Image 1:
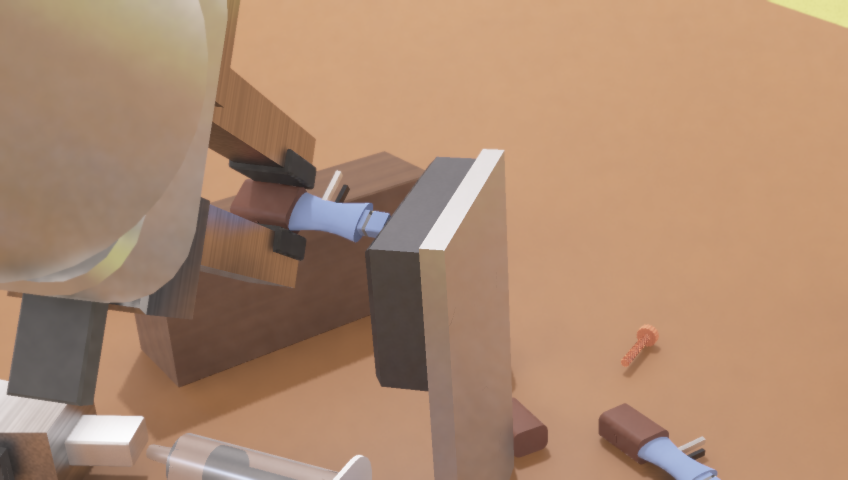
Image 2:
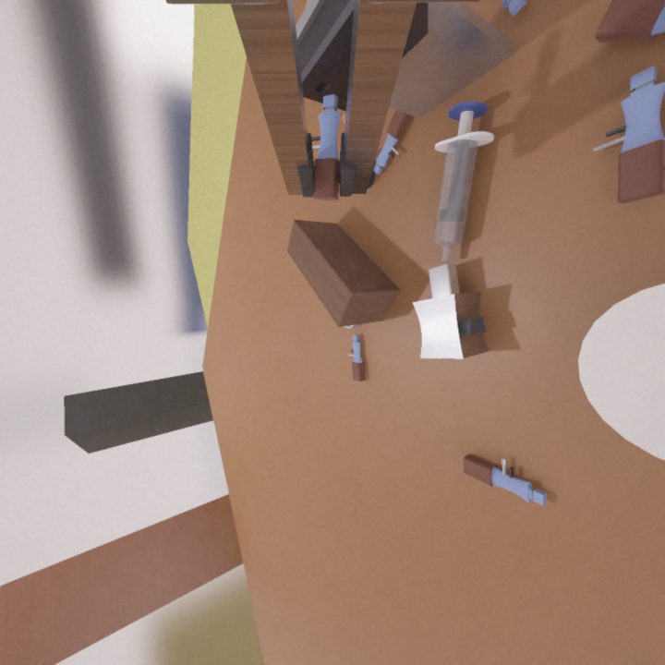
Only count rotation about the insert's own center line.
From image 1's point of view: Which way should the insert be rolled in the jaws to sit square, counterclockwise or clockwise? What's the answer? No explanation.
counterclockwise

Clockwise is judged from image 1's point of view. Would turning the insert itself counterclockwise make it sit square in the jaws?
yes

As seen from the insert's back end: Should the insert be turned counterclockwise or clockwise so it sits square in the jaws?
clockwise

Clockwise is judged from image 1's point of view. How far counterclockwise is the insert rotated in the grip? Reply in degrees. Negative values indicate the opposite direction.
-27.3
